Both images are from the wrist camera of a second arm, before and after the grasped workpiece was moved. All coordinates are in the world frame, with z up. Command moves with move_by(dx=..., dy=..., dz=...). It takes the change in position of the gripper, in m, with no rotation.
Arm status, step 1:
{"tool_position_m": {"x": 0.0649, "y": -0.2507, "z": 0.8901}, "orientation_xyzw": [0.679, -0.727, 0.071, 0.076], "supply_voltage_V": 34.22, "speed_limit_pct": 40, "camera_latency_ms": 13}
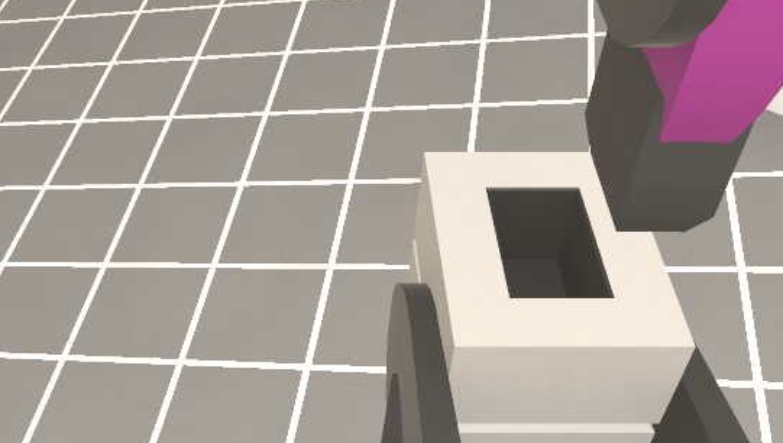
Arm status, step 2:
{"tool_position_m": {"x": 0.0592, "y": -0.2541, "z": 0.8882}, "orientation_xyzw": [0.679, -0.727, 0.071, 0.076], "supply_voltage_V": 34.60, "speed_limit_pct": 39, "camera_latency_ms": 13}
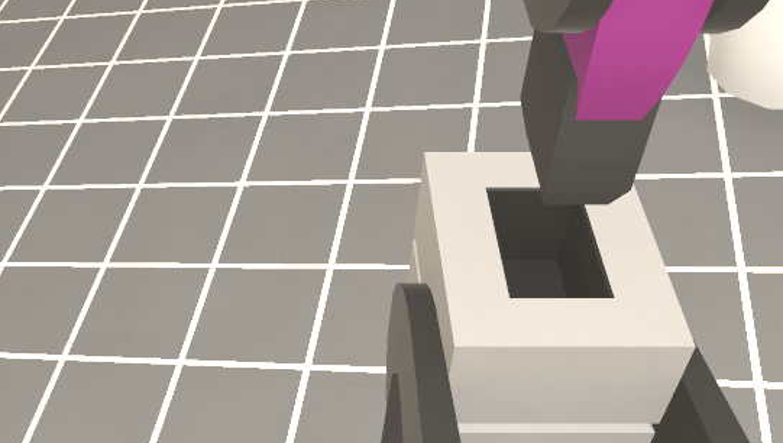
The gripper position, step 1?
{"x": 0.0649, "y": -0.2507, "z": 0.8901}
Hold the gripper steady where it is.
move_by(dx=0.0000, dy=0.0000, dz=0.0000)
